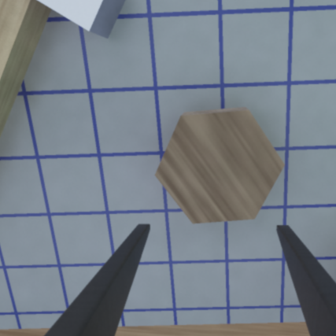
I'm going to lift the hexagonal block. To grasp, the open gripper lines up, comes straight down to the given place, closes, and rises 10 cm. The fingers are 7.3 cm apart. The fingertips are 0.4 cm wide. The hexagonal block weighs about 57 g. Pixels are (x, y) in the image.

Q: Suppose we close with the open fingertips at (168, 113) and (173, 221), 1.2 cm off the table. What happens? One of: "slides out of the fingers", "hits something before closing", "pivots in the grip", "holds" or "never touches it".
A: slides out of the fingers
